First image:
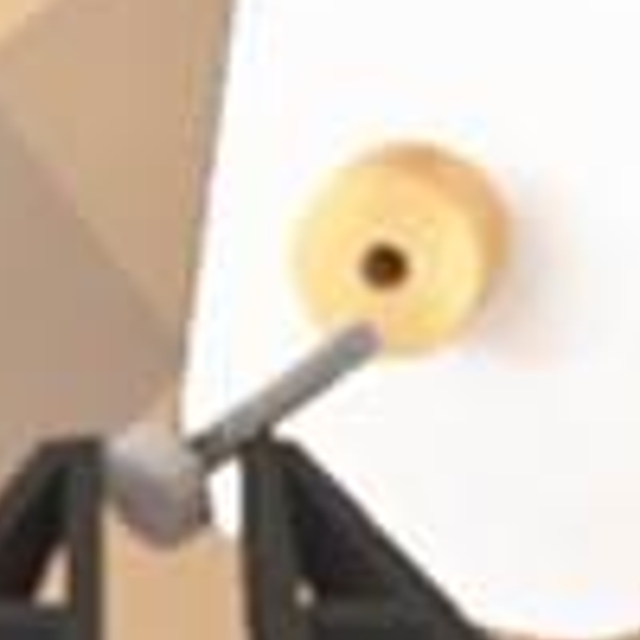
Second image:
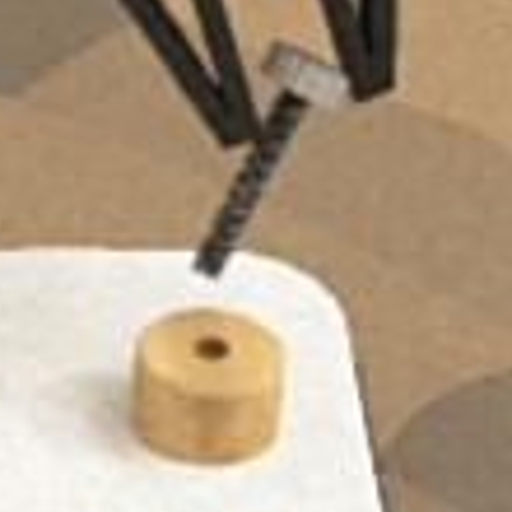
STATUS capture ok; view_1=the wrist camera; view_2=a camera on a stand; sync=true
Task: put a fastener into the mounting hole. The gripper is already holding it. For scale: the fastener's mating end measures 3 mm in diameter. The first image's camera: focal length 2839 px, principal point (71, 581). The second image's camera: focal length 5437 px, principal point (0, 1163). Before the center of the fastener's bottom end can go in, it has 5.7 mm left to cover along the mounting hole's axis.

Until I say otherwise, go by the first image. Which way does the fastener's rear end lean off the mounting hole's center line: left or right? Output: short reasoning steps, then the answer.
Tip at (367, 335)
10 mm back along its center line: (254, 417)
If it were straight, that would be at (324, 386)
The difference has a component of 76.6 px left
At about 16.61 px/mm, that's 76.6 / 16.61 = 4.6 mm
Its rear end leans asin(4.6 / 10) = 27° that way, so its tip points right
Answer: left
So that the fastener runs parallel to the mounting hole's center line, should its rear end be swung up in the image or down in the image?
up
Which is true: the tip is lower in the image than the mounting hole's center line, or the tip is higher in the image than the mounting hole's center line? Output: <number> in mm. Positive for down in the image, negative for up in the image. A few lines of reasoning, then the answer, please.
Tip at (367, 335), mounting hole at (383, 267)
Gap along the axis ≈ 5.7 mm
Pushed straight in, it lands at (390, 307)
Its miss has a component of 39.5 px down in the image
Scale that way ≈ 15.39 px/mm
Offset = 39.5 / 15.39 = 2.6 mm
Answer: 2.6
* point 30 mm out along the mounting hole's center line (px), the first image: (245, 424)
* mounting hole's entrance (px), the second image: (211, 348)
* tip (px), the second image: (204, 274)
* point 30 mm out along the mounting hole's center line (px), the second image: (242, 35)
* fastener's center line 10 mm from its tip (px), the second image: (259, 165)
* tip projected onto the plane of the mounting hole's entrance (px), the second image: (198, 331)
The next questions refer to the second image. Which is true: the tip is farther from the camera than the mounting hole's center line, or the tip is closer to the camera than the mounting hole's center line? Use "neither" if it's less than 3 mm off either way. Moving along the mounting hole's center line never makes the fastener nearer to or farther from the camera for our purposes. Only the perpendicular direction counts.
neither
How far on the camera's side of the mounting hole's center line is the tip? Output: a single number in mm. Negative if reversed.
-2.3
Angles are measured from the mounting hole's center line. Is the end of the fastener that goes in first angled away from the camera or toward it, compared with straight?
toward
